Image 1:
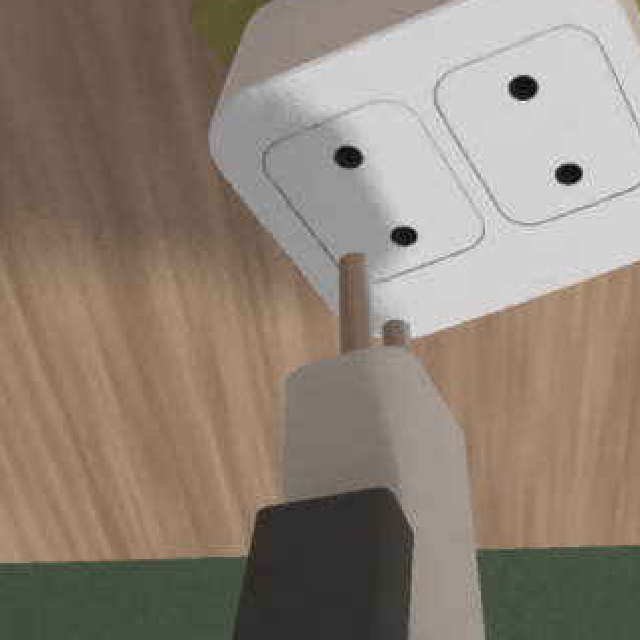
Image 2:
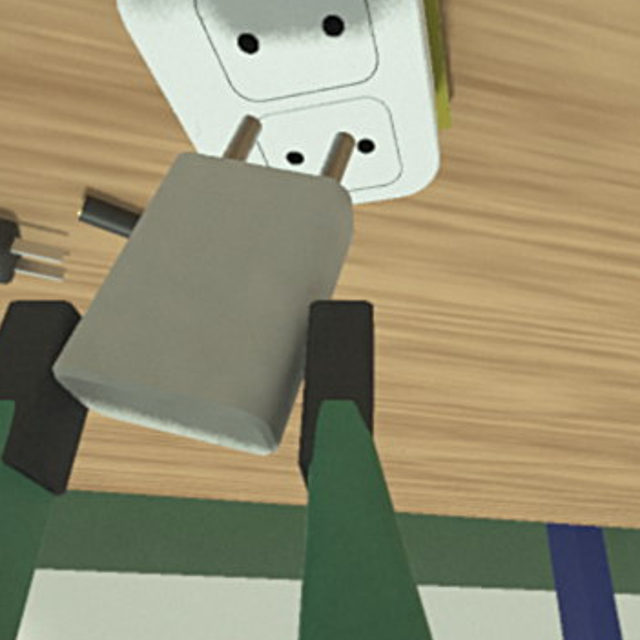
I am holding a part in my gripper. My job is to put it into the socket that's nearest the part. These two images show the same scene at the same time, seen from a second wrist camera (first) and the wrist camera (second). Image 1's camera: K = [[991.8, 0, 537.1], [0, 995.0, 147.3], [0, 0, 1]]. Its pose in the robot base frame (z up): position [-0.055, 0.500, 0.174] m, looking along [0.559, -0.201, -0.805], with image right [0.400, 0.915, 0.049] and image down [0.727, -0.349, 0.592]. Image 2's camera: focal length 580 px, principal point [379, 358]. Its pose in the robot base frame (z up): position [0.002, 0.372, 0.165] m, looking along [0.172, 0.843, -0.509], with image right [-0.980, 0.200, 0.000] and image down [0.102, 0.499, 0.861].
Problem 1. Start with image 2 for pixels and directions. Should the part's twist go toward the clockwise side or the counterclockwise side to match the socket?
counterclockwise

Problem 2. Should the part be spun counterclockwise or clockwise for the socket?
Counterclockwise

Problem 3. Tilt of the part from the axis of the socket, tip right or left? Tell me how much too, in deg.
right, 13°

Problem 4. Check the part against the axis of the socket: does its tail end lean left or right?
left

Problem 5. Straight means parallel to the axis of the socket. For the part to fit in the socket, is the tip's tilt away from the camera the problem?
No

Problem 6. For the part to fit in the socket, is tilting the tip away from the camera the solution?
Yes

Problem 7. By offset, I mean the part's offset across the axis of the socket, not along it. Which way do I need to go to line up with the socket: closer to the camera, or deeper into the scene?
Closer to the camera.

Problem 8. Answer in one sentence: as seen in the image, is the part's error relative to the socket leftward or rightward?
Its error is rightward.

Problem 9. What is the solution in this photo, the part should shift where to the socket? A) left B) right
A
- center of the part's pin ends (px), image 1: [376, 293]
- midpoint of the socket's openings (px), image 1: [377, 198]
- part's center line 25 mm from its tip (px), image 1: [383, 458]
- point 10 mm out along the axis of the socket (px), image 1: [372, 237]
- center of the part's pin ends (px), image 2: [299, 130]
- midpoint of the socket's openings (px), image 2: [290, 35]
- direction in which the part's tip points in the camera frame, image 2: [0.25, -0.85, 0.46]
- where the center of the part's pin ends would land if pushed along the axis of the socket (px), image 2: [307, 49]
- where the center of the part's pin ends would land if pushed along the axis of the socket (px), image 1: [389, 179]

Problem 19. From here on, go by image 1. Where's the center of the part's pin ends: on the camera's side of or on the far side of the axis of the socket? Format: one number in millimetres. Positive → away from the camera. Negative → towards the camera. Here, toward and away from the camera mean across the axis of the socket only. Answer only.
-4.3

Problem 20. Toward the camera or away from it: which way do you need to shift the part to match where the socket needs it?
Away
